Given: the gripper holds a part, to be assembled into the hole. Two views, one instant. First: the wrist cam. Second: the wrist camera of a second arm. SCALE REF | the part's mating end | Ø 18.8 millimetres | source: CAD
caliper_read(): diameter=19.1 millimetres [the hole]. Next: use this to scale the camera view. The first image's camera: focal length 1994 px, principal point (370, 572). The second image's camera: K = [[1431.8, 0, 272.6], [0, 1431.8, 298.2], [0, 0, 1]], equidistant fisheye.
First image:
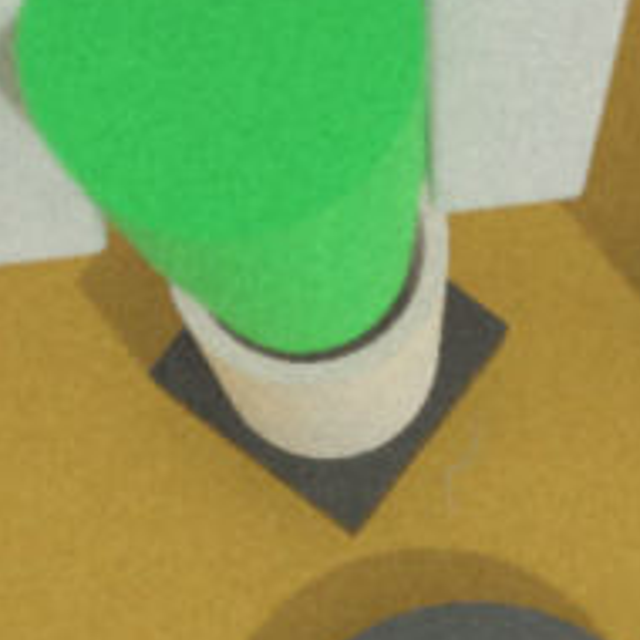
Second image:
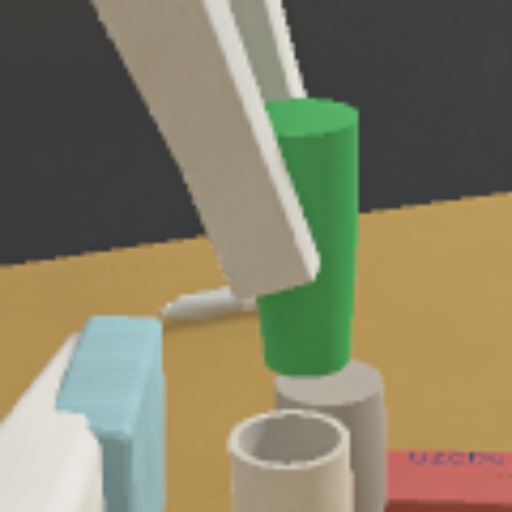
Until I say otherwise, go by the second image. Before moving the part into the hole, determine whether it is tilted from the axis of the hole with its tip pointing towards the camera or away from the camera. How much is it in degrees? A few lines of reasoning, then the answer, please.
If it were straight, the part would be seen about 64° from end-on
It's seen about 62° from end-on
Its back end leans 64 - 62 = 2° towards the camera, so its tip points away from the camera
So: 2° away
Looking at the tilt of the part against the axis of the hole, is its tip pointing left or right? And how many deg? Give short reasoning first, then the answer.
Tip at (307, 357)
30 mm back along its center line: (302, 202)
If it were straight, that would be at (302, 200)
The difference has a component of 0.6 px left
At about 5.82 px/mm, that's 0.6 / 5.82 = 0.1 mm
Its back end leans asin(0.1 / 30) = 0° that way
So: 0°
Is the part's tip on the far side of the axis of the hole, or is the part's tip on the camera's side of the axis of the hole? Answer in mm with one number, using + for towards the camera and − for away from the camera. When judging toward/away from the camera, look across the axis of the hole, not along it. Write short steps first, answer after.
The second image: tip at (307, 357), hole at (289, 438)
The first image: tip at (300, 242), hole at (305, 244)
Let g be the gap along the axis, d the offset away from the second image's camera, and s the offset to the right in the second image
s ≈ 3.7 mm
In the second image it looks 14.5 mm out along the axis: 0.88 g + 0.48 d = 14.5
In the first image it looks -0.3 mm across the axis (right is positive): 1.0 d + 0.08 s = -0.3
Solving: g = 16.8 mm, d = -0.6 mm
So: 0.6
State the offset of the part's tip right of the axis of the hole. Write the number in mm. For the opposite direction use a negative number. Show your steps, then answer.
Tip at (307, 357), hole at (289, 438)
Gap along the axis ≈ 16.9 mm
Pushed straight in, it lands at (309, 439)
Its miss has a component of 19.8 px right
Scale that way ≈ 5.39 px/mm
Offset = 19.8 / 5.39 = 3.7 mm
So: 3.7
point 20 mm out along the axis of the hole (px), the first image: (292, 180)
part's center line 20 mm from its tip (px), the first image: (272, 170)
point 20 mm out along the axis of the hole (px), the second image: (286, 340)
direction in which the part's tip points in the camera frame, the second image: [0.04, 0.90, 0.43]
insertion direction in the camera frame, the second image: [0.03, 0.92, 0.39]
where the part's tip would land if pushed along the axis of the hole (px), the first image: (311, 290)
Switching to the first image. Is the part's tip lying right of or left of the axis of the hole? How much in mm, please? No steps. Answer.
0.4 mm right
